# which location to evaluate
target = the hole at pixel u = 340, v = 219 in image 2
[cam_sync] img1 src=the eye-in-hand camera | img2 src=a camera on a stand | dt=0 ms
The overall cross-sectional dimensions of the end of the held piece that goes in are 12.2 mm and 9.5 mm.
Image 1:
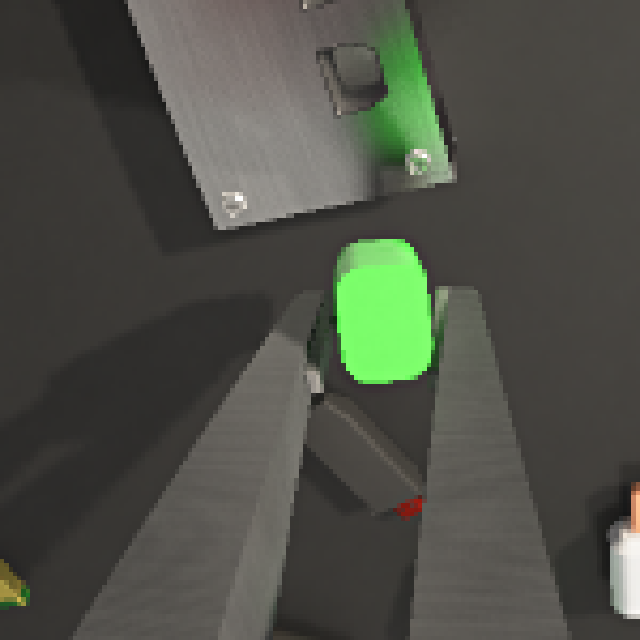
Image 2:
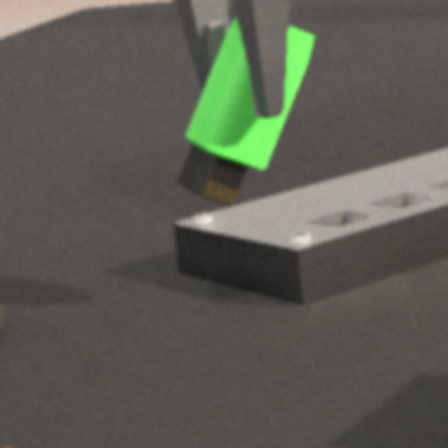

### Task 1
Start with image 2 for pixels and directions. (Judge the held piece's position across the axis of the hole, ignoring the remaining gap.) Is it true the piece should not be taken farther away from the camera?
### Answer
No

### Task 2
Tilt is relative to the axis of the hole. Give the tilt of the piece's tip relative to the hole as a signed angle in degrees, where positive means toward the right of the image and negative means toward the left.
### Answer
-28°

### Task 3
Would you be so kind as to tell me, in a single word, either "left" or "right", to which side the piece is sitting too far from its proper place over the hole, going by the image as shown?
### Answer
left

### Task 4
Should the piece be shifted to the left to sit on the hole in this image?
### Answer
No

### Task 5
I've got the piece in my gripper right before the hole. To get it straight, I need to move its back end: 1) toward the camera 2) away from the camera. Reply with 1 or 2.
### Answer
1

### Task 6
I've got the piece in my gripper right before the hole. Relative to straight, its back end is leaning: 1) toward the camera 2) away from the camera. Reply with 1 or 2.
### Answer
2
